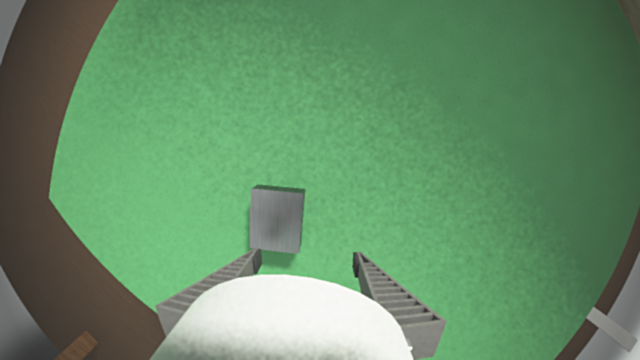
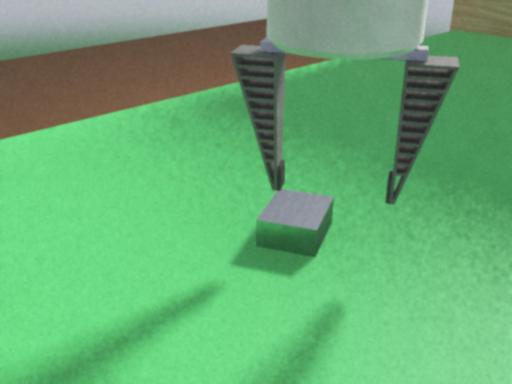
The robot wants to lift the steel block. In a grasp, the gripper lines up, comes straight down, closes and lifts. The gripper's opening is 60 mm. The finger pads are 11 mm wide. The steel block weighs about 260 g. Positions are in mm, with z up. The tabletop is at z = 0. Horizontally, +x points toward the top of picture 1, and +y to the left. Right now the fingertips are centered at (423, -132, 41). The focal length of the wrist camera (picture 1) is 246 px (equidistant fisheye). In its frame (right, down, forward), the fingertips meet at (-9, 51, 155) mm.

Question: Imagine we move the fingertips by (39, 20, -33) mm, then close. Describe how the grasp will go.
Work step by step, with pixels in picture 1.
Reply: Open fingertips: (244, 190) and (323, 192)
Their height above the table: 8 mm
Way in: clear.
The fingers overlap it by 11 mm from their tips.
Width at the pads: 38 mm
Once gripped, the pads press on it head-on.
Weight: about 260 g
Center of mass: (277, 218), 21 mm horizontally from the middle of where it's gripped
The pads can hold that.
Answer: It's held firmly, and lifts cleanly.

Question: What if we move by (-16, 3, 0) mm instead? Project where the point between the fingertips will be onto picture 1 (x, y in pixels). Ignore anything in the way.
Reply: (302, 278)

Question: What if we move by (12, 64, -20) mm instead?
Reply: (223, 227)

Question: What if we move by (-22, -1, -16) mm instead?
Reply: (310, 274)

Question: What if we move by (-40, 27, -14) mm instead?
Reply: (274, 294)

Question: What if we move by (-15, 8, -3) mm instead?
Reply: (295, 275)

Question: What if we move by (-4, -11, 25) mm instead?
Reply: (323, 284)

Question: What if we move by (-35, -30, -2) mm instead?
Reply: (349, 299)
